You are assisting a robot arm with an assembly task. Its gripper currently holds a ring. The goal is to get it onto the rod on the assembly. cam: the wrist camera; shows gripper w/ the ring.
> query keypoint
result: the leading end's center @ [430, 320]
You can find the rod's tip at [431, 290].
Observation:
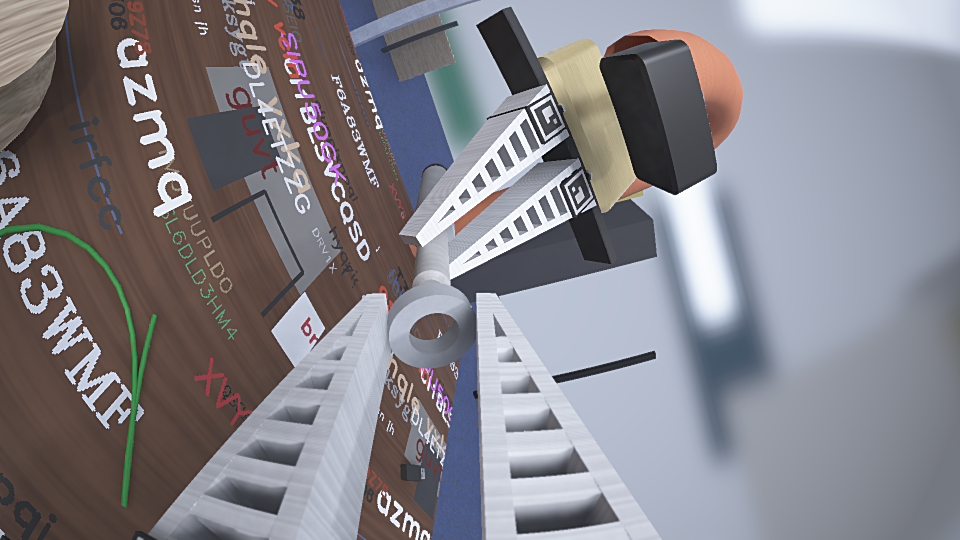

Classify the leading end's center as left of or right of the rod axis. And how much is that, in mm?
Left, 0.2 mm
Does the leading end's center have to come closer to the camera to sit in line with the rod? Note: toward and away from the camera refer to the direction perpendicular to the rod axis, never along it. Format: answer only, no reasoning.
No
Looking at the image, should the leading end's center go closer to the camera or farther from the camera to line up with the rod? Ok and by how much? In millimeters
Farther, 3.2 mm
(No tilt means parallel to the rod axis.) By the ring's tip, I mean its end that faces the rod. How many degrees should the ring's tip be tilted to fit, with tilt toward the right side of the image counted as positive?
12°
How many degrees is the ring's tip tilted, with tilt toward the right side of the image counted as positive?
-12°
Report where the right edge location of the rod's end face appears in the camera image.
[443, 291]
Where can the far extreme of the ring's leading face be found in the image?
[429, 353]
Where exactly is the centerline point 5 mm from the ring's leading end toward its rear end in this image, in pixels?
[434, 333]
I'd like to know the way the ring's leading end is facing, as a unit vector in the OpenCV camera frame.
[-0.30, -0.45, 0.84]
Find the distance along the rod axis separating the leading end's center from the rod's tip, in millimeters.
19.2 mm
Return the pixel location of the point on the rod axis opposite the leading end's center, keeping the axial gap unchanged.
[430, 331]
